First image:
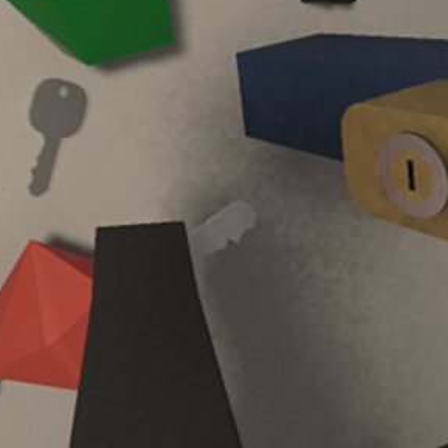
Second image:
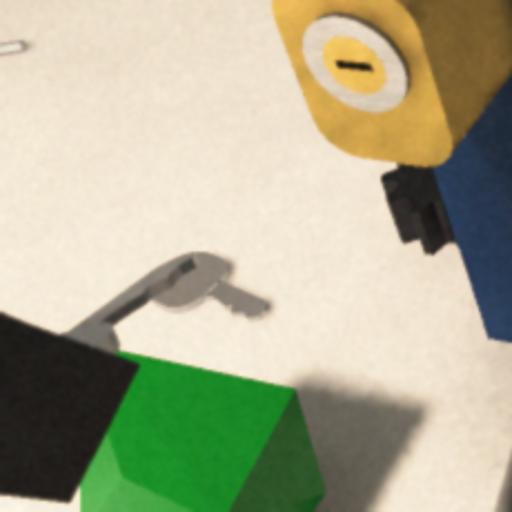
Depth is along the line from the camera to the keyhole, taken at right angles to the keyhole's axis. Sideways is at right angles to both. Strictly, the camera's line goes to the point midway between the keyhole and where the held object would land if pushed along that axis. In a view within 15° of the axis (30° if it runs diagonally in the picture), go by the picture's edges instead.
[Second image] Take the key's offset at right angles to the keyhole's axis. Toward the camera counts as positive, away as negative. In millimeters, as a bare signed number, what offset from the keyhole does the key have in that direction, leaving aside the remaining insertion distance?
-6
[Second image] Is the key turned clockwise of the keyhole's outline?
No.
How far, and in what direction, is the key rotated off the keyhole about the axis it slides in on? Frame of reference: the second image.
17.7 degrees counterclockwise
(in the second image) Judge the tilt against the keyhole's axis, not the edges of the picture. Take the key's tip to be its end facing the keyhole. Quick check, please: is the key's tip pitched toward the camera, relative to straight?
No
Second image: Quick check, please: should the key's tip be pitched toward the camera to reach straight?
Yes
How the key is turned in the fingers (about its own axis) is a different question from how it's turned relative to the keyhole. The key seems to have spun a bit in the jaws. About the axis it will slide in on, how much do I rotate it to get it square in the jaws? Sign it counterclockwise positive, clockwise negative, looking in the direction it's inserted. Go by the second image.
-27.7°
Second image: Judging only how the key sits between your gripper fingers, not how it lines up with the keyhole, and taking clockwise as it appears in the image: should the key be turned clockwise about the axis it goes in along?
Yes
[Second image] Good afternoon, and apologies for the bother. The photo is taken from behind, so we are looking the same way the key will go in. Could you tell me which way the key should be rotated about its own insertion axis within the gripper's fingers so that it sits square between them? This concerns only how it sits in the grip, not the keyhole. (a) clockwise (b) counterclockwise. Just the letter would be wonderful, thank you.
a
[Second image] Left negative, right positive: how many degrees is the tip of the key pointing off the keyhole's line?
8.7°
